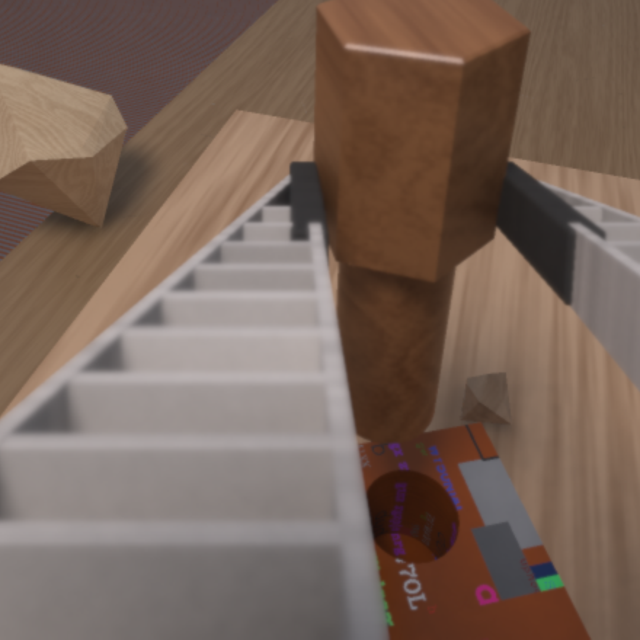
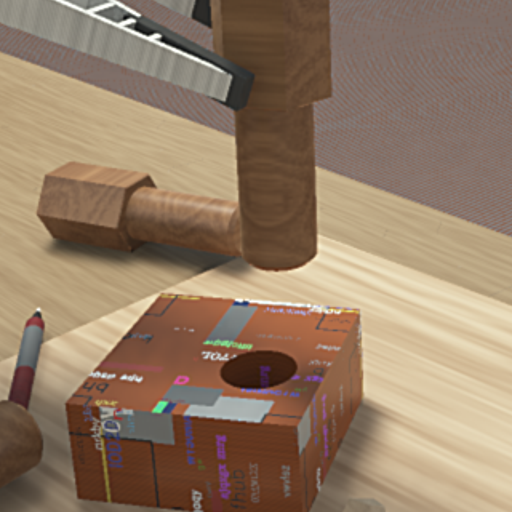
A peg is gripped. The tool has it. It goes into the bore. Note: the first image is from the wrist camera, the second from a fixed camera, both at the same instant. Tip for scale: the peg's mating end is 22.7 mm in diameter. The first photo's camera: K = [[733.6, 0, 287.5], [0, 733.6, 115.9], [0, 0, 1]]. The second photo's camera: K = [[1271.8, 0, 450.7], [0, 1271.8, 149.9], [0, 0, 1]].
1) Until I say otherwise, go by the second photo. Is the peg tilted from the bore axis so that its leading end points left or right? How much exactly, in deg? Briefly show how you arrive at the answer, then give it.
Leading end at (280, 258)
50 mm back along its center line: (273, 98)
If it were straight, that would be at (270, 99)
The difference has a component of 2.9 px right
At about 3.53 px/mm, that's 2.9 / 3.53 = 0.8 mm
Its top leans asin(0.8 / 50) = 1° that way, so its leading end points left
Answer: Left, 1°

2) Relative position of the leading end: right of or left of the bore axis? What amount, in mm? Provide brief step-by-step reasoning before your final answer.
Leading end at (280, 258), bore at (258, 369)
Gap along the axis ≈ 34.0 mm
Pushed straight in, it lands at (286, 358)
Its miss has a component of 27.8 px right
Scale that way ≈ 3.3 px/mm
Offset = 27.8 / 3.3 = 8.4 mm
Answer: Right, 8.4 mm

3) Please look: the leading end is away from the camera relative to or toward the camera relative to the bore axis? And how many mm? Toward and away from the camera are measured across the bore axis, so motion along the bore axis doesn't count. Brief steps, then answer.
The second photo: leading end at (280, 258), bore at (258, 369)
The first photo: leading end at (382, 405), bore at (410, 513)
Let g be the gap along the axis, d the offset away from the second photo's camera, and s the offset to the right in the second photo
s ≈ 8.4 mm
In the second photo it looks 32.1 mm out along the axis: 0.87 g + 0.5 d - 0.01 s = 32.1
In the first photo it looks 19.6 mm out along the axis: 0.54 g - 0.63 d + 0.55 s = 19.6
Solving: g = 33.9 mm, d = 5.3 mm
Answer: Away, 5.3 mm
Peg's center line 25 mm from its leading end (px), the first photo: (390, 323)
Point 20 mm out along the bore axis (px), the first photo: (419, 462)
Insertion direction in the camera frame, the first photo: [-0.02, 0.86, 0.50]
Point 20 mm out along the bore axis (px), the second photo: (254, 310)
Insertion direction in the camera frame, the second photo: [0.01, 0.94, 0.35]
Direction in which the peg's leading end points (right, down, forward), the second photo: [-0.01, 0.94, 0.34]
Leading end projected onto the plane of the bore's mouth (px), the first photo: (371, 496)
